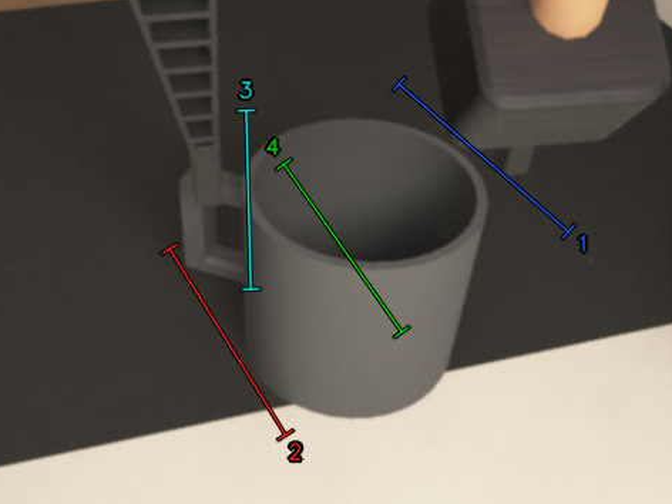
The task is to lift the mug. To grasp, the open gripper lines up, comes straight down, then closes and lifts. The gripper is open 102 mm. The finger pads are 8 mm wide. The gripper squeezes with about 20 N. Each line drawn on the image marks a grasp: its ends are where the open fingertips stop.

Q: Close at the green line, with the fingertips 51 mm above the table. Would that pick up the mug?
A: Yes.
